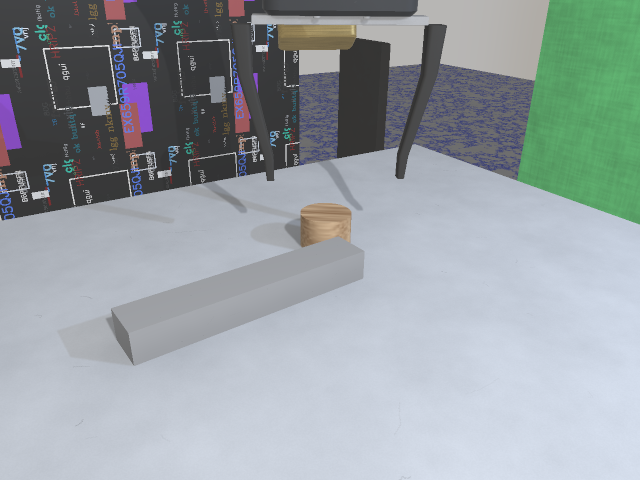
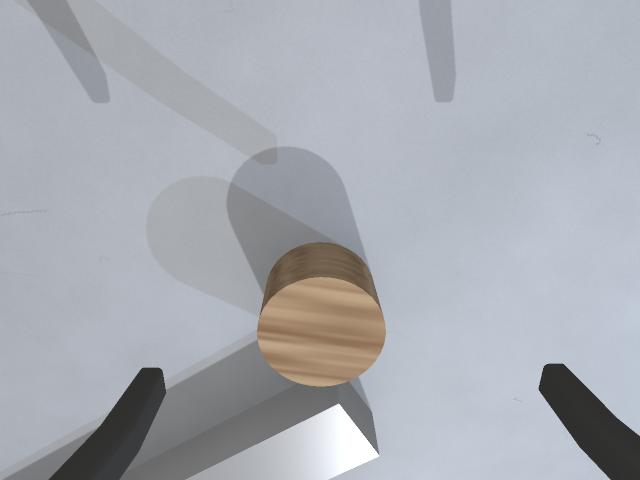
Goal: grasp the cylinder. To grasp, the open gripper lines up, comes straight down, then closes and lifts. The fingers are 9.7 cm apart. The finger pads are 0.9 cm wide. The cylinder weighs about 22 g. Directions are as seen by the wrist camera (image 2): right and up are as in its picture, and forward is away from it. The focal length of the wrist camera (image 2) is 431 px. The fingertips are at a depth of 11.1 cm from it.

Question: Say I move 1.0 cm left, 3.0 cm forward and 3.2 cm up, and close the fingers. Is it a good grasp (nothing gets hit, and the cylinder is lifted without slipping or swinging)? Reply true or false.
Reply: false

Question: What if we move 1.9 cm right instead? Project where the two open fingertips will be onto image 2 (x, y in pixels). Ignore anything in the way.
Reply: (238, 381) and (613, 378)
